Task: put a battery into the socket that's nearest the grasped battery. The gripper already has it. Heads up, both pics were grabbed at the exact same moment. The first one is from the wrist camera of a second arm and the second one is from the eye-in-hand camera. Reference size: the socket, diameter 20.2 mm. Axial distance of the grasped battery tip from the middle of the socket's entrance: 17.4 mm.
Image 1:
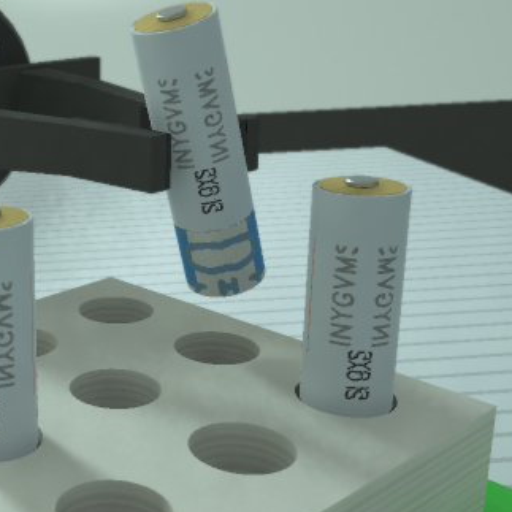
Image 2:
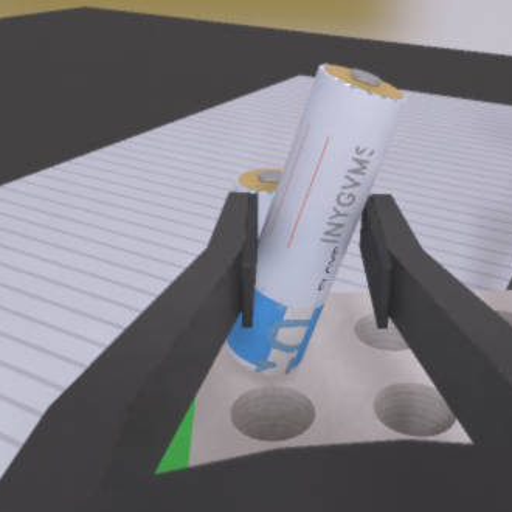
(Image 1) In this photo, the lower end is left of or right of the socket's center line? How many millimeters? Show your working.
Lower end at [225, 276], socket at [216, 347]
Gap along the axis ≈ 17.4 mm
Pushed straight in, it lands at [223, 344]
Its miss has a component of 6.7 px right
Scale that way ≈ 4.29 px/mm
Offset = 6.7 / 4.29 = 1.6 mm
Answer: Right, 1.6 mm
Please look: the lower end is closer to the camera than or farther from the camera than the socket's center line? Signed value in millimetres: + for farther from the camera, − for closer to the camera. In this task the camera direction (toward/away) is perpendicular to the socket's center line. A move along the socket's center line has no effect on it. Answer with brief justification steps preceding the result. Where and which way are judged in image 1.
Image 1: lower end at [225, 276], socket at [216, 347]
Image 2: lower end at [262, 350], socket at [272, 412]
Let g be the gap along the axis, d the offset away from image 1's camera, and s the offset to the right in image 1
s ≈ 1.6 mm
In image 1 it looks 16.8 mm out along the axis: 0.92 g + 0.39 d = 16.8
In image 2 it looks -2.6 mm across the axis (right is positive): -0.76 d - 0.65 s = -2.6
Solving: g = 17.4 mm, d = 2.1 mm
Answer: 2.1
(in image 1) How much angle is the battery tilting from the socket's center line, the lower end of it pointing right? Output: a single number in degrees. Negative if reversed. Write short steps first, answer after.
Lower end at [225, 276]
50 mm back along its center line: [186, 83]
If it were straight, that would be at [233, 65]
The difference has a component of 45.9 px left
At about 4.71 px/mm, that's 45.9 / 4.71 = 9.7 mm
Its tail end leans asin(9.7 / 50) = 11° that way, so its lower end points right
Answer: 11
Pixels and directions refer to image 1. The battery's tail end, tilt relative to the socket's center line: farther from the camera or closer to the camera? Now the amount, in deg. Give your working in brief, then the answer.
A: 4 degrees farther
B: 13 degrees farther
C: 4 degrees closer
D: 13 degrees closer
If it were straight, the battery would be seen about 71° from end-on
It's seen about 58° from end-on
Its tail end leans 71 - 58 = 13° closer to the camera, so its lower end points farther from the camera
Answer: D
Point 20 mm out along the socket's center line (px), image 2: [273, 340]
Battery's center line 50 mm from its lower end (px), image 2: [337, 151]
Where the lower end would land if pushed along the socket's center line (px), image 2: [261, 412]
